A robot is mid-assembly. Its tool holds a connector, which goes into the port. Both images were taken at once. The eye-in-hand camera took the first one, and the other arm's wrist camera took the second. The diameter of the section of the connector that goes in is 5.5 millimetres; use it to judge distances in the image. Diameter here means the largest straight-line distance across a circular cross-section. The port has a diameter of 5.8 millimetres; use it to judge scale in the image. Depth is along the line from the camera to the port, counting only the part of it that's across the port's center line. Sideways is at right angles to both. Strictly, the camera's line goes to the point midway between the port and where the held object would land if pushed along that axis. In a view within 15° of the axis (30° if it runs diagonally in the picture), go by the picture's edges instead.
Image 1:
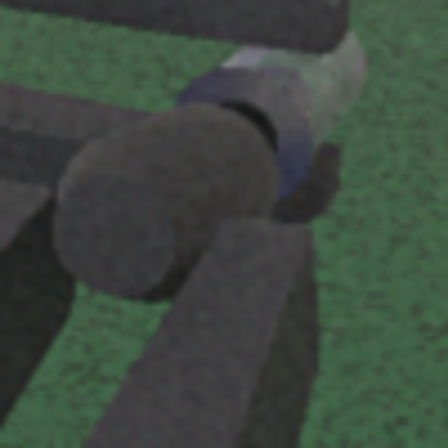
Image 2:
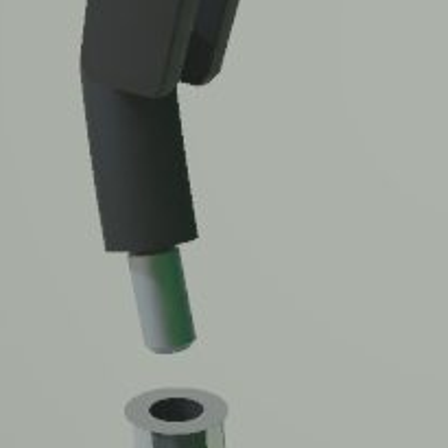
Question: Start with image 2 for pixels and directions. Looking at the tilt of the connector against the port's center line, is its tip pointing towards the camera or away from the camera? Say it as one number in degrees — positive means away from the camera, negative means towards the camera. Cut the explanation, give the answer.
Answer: -9
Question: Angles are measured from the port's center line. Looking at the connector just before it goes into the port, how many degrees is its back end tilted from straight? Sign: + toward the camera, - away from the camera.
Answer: -9°
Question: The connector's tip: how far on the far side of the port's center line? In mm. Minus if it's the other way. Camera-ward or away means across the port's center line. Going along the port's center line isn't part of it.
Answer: 1
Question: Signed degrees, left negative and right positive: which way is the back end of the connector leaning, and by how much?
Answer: -8°
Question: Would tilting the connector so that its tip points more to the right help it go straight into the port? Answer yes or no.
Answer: no
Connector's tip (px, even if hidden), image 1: [232, 158]
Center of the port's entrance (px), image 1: [240, 137]
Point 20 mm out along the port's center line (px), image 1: [157, 219]
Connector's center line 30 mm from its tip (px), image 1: [141, 218]
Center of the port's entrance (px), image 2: [176, 409]
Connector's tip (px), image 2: [172, 349]
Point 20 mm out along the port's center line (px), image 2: [165, 223]
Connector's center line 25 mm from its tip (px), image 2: [131, 105]
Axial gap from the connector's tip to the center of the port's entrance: 6 mm
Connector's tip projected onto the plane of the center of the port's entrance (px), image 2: [176, 404]
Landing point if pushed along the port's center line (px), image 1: [255, 134]
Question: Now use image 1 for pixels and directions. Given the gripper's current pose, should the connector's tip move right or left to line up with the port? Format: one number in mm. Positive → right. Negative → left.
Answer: -1
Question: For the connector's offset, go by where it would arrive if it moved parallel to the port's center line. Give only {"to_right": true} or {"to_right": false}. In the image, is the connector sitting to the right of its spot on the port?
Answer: {"to_right": true}
